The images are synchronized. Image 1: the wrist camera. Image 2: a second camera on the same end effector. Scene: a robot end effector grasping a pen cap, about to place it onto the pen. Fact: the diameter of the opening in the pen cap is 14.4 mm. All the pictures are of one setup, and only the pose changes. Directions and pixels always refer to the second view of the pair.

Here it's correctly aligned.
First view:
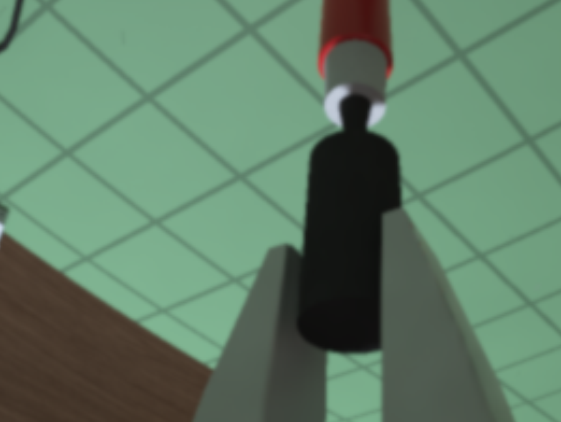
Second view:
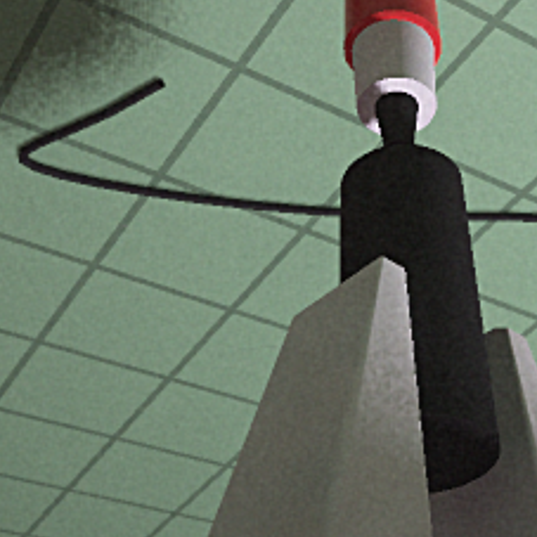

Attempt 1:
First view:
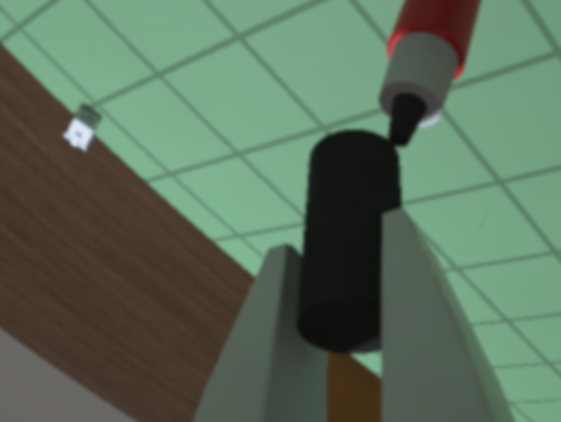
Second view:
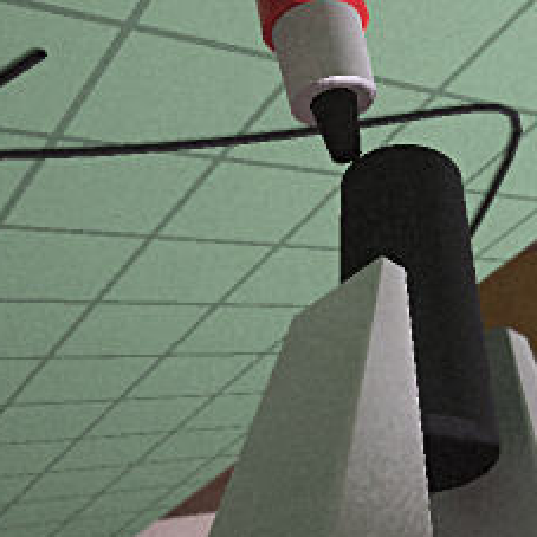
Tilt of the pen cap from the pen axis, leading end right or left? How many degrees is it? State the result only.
Right, 10°

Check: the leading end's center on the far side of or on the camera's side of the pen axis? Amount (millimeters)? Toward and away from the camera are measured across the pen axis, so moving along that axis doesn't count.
Far side, 6 mm
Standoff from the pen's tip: 3 mm
